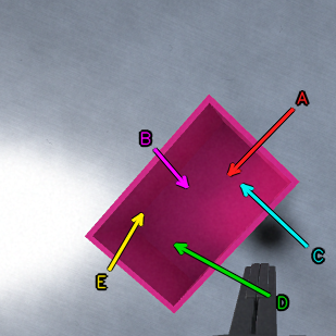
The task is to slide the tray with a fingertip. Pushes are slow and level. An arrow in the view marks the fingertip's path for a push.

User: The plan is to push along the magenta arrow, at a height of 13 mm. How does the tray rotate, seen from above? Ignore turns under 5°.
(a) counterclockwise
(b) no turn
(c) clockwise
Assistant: b
